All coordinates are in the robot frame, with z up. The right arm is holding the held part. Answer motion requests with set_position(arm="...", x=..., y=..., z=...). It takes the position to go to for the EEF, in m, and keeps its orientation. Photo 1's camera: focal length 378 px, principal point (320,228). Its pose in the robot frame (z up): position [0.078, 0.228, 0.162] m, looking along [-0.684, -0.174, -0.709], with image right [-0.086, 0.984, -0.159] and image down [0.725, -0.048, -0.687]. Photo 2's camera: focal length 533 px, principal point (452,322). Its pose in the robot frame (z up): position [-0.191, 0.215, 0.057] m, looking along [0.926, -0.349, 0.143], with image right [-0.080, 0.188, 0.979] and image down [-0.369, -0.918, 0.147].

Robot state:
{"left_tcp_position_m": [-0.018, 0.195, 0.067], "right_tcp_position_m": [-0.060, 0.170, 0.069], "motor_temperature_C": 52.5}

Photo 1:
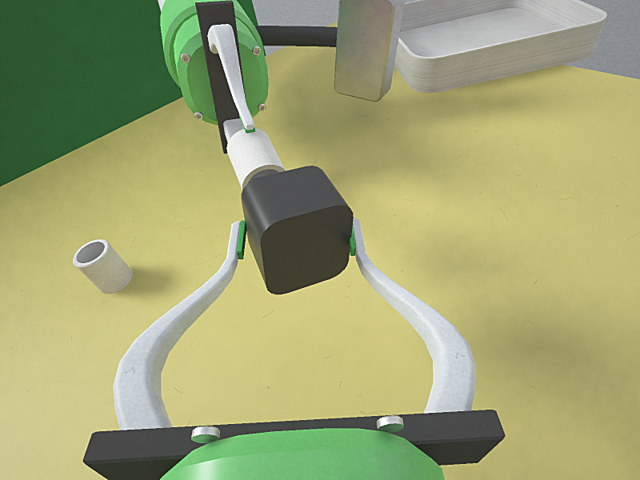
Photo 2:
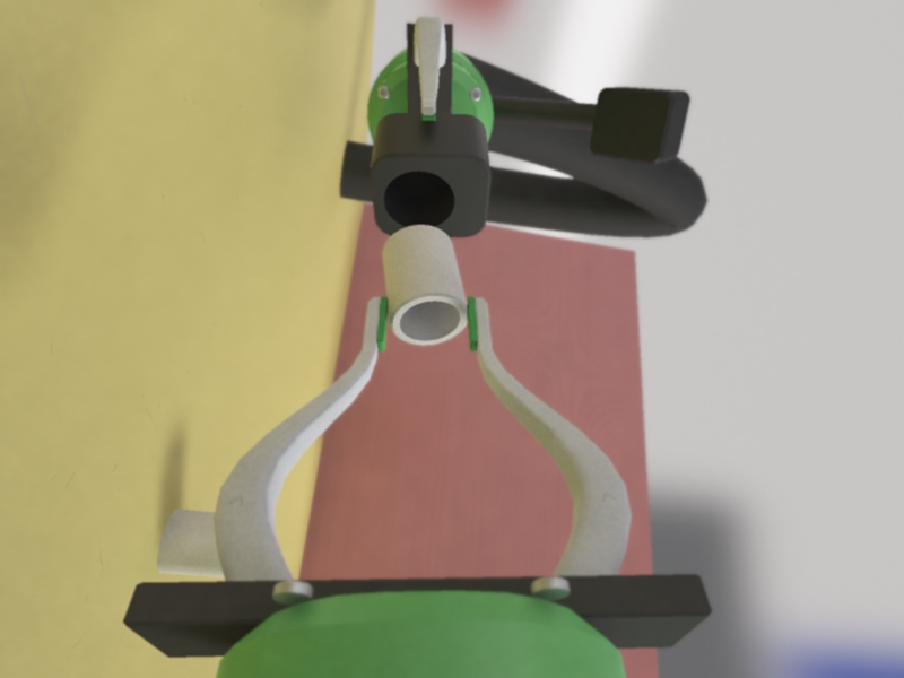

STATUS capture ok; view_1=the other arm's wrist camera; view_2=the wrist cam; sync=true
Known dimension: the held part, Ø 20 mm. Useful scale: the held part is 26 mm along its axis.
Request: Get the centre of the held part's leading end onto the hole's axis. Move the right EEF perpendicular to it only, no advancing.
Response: set_position(arm="right", x=-0.060, y=0.170, z=0.069)
